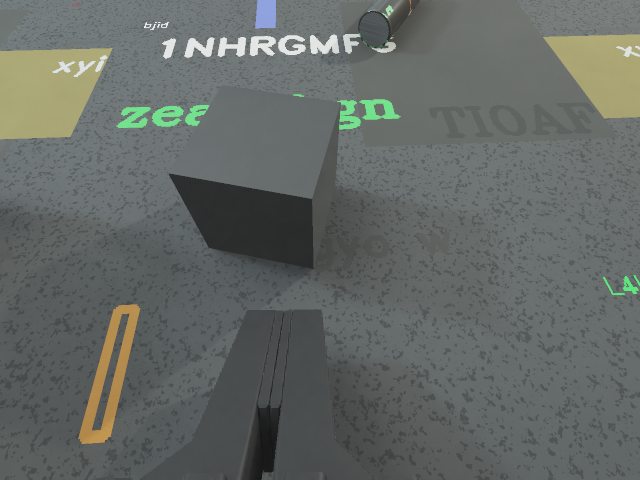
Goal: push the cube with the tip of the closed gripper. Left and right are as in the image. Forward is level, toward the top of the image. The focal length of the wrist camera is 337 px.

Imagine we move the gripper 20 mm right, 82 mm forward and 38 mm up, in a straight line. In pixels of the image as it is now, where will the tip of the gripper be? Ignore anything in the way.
(347, 67)

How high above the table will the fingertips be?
49 mm

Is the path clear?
No
